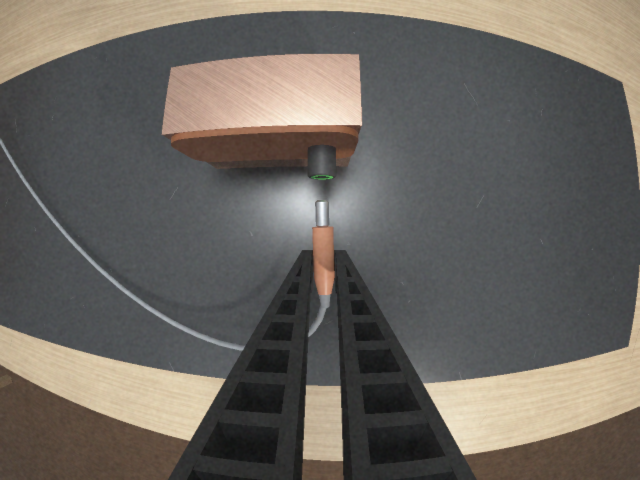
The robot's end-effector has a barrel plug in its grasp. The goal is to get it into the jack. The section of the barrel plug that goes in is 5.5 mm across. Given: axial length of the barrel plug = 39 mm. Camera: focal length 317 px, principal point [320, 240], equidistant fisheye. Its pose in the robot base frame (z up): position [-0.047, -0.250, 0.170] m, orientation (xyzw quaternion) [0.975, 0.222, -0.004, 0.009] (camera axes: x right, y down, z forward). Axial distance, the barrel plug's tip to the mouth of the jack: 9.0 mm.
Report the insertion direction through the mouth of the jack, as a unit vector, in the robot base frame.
[-0.43, 0.90, 0.00]

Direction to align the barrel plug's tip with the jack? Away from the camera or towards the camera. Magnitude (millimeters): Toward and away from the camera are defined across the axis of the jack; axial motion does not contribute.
1 mm towards

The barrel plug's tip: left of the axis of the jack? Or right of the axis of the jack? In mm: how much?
0 mm

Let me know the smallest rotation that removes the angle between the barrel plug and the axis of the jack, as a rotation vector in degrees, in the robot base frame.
[-6, -3, -2]

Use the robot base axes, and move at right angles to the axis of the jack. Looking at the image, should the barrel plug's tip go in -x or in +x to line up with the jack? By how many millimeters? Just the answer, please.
0 mm

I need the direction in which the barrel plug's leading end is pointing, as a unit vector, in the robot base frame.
[-0.46, 0.88, 0.12]

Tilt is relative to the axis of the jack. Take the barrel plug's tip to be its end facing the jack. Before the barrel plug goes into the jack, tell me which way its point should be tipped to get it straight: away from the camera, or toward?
Away

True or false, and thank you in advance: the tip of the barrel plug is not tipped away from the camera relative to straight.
True

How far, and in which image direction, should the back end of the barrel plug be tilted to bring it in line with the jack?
1.9° to the left

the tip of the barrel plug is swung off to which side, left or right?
left
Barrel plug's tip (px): [321, 200]
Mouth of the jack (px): [321, 177]
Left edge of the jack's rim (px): [314, 177]
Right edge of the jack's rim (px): [329, 177]
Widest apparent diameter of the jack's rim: 15 px
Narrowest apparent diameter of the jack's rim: 3 px
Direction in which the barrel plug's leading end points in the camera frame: [-0.03, -0.99, -0.13]
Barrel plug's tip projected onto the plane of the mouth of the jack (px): [321, 177]
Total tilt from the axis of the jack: 6.9°
